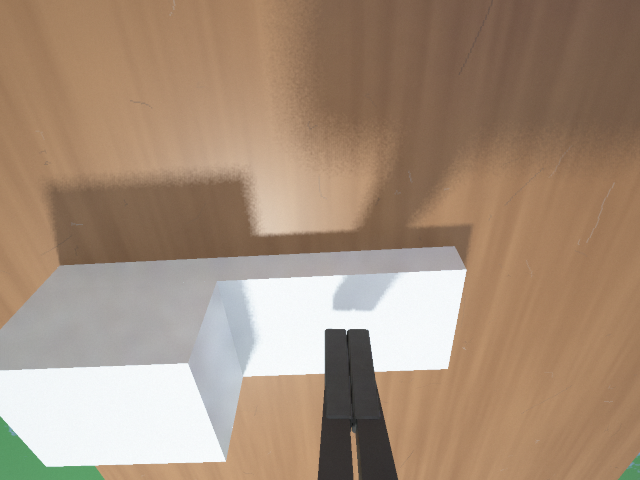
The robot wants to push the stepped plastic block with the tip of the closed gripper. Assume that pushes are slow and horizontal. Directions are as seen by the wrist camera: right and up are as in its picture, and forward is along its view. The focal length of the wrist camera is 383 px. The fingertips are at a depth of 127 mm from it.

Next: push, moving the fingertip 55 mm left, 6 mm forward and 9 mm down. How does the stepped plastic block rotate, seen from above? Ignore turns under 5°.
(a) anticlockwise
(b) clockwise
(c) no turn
c

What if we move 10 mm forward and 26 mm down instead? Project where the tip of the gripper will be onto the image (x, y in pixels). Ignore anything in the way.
[344, 401]
